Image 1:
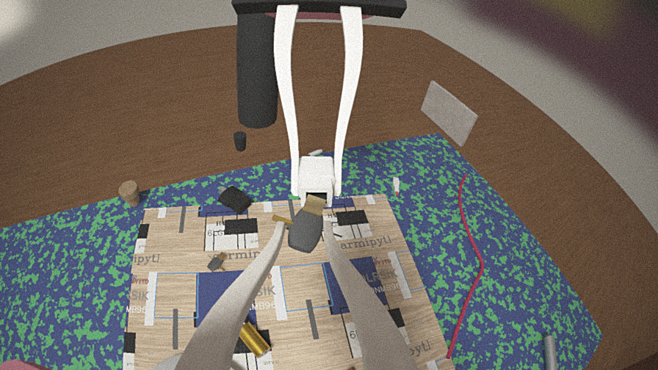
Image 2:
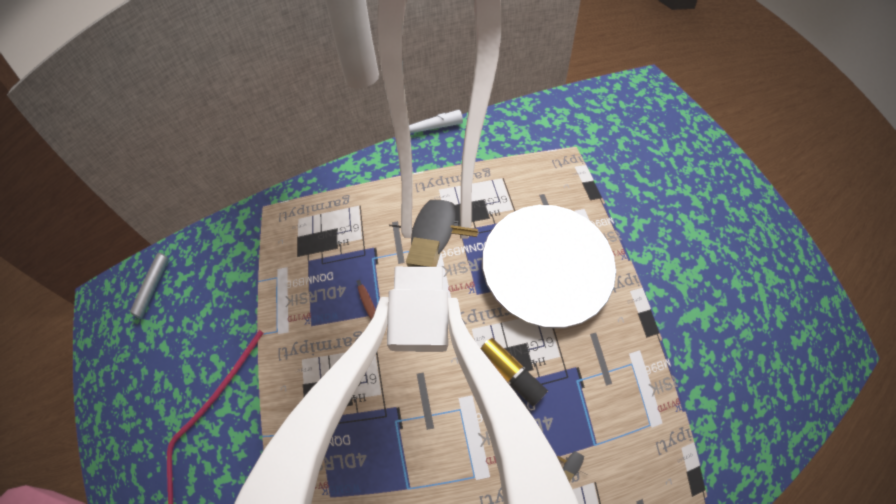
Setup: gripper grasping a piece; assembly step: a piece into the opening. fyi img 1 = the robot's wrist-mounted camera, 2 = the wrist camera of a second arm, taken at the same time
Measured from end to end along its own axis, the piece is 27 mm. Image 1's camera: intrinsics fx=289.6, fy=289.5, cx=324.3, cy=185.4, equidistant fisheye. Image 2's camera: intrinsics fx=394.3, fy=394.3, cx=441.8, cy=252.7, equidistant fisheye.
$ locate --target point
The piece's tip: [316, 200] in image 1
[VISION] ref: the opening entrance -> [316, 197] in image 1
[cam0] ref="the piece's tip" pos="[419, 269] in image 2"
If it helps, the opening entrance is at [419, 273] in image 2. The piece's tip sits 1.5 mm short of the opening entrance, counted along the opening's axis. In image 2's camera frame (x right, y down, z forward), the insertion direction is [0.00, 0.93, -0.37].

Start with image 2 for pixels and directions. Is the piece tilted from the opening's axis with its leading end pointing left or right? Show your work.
Leading end at [419, 269]
20 mm back along its center line: [435, 219]
If it were straight, that would be at [420, 213]
The difference has a component of 15.1 px right
At about 2.93 px/mm, that's 15.1 / 2.93 = 5.2 mm
Its rear end leans asin(5.2 / 20) = 15° that way, so its leading end points left
=> left
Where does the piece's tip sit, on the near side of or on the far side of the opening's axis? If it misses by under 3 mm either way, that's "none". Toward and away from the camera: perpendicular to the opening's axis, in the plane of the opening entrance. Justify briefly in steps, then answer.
Image 2: leading end at [419, 269], opening at [419, 273]
Image 1: leading end at [316, 200], opening at [316, 197]
Let g be the gap along the axis, d the offset away from image 2's camera, and s the offset to the right in image 2
s ≈ 0.2 mm
In image 2 it looks 1.3 mm out along the axis: 0.95 g - 0.33 d = 1.3
In image 1 it looks 1.3 mm out along the axis: 0.66 g + 0.75 d = 1.3
Solving: g = 1.5 mm, d = 0.4 mm
=> none
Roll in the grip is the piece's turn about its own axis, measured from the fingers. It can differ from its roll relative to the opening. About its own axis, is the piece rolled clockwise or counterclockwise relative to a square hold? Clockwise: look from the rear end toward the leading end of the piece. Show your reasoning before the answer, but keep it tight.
Across its leading end, its midline runs from [407, 267] to [432, 271]
Square in the fingers, that would run from [407, 265] to [432, 272]
So it's rolled about 10° clockwise
=> clockwise
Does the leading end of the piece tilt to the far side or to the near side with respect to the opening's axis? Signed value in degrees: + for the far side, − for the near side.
-7
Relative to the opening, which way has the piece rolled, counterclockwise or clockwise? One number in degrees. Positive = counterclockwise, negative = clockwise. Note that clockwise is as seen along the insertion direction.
-11
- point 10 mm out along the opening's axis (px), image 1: [316, 212]
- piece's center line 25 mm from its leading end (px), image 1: [300, 244]
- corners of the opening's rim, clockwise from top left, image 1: [305, 192], [327, 192], [326, 203], [305, 203]
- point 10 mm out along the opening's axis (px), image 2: [419, 244]
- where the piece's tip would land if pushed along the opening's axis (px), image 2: [419, 273]
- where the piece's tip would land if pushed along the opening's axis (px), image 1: [316, 198]
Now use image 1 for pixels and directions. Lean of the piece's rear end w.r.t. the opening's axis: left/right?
left
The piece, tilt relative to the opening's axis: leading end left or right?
right
